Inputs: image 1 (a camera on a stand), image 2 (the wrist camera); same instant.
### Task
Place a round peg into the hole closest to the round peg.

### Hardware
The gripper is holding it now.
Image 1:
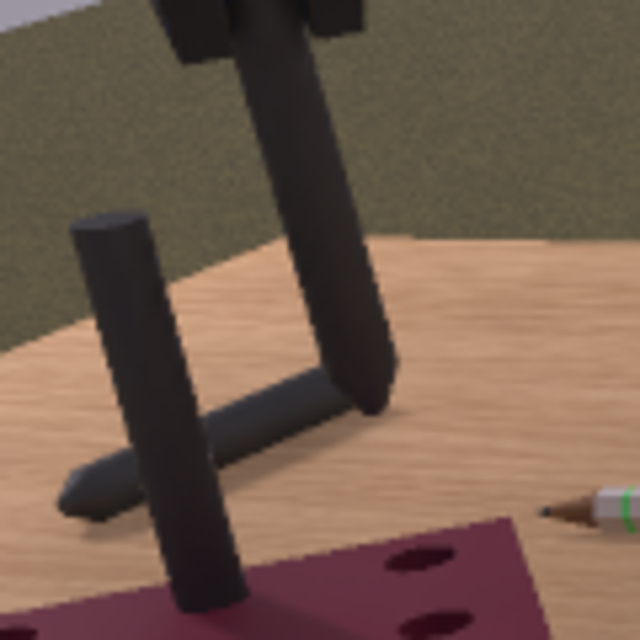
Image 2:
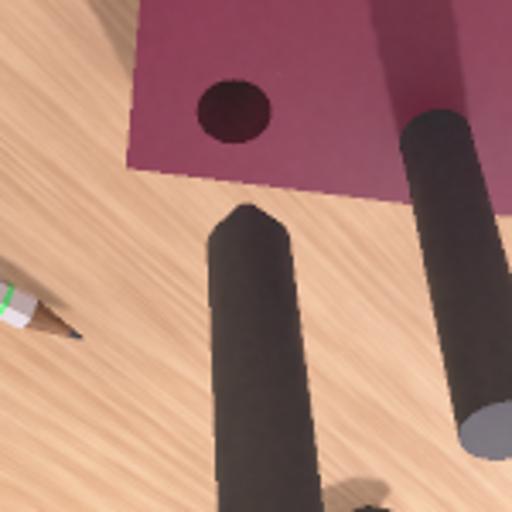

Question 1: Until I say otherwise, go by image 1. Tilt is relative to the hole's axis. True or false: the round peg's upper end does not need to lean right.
false
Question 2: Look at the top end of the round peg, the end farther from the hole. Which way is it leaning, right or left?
Left
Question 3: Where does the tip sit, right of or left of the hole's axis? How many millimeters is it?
Left, 2 mm
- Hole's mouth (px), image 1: [420, 558]
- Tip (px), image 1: [374, 412]
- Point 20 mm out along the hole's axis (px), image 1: [391, 438]
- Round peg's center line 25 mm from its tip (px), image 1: [329, 254]
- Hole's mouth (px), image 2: [234, 112]
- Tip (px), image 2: [246, 213]
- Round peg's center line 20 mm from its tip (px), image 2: [254, 314]
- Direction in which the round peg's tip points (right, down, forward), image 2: [-0.07, -0.75, 0.66]
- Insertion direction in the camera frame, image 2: [-0.03, -0.74, 0.67]
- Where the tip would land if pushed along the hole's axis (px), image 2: [244, 113]
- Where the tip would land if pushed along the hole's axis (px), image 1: [410, 561]
